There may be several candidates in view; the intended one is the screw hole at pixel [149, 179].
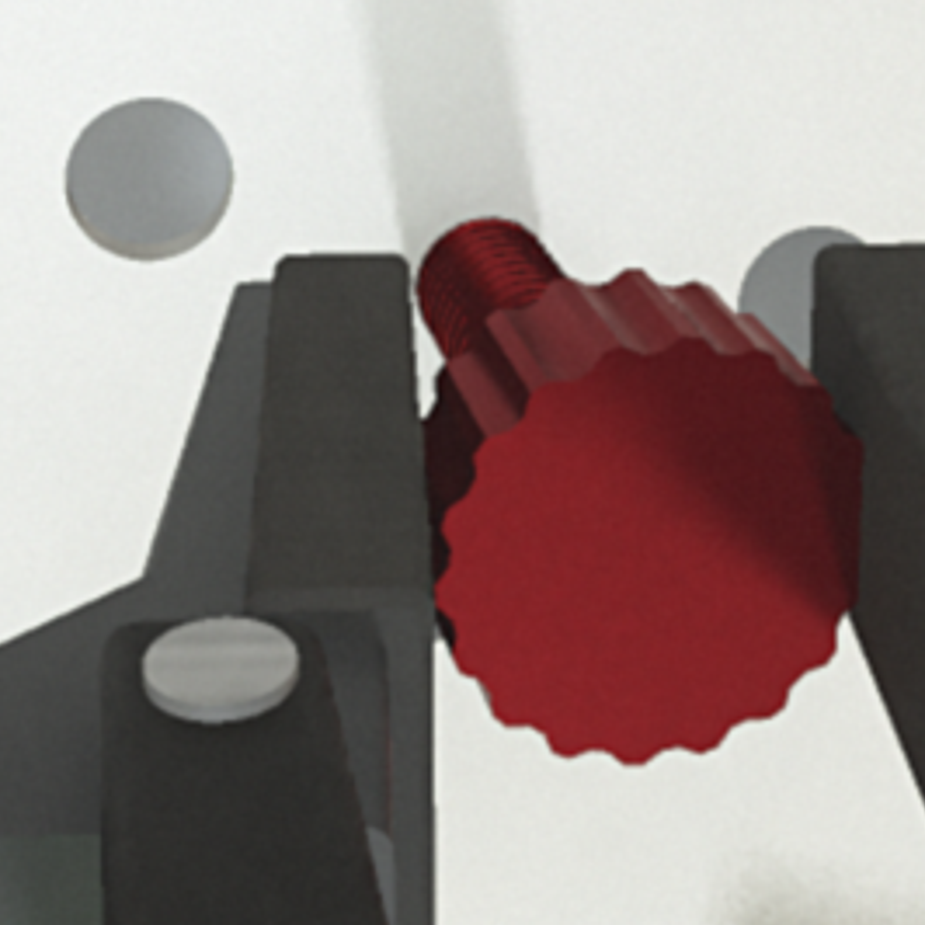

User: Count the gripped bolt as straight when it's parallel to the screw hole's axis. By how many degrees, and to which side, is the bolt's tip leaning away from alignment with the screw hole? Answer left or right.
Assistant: 3 degrees, left

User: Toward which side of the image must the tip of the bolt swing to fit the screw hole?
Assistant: Right

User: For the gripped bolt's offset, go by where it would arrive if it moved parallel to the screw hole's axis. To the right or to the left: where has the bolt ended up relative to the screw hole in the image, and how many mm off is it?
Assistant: To the right, 15.1 mm

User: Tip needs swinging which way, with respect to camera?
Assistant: Away from the camera.

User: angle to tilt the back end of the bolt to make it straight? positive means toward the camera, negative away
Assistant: +5°

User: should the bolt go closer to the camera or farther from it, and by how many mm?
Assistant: closer to the camera, 11.5 mm

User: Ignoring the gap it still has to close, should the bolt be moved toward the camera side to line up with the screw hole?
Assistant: Yes
